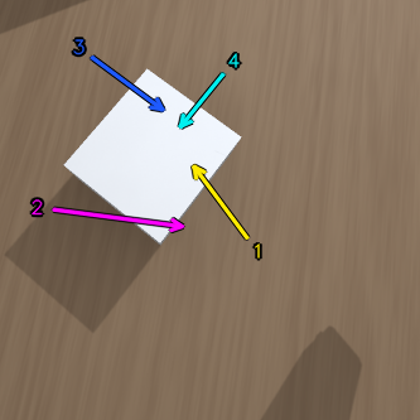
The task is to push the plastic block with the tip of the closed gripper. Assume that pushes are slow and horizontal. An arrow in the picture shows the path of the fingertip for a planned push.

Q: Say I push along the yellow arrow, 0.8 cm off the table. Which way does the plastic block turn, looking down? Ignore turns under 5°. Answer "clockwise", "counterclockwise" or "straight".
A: counterclockwise
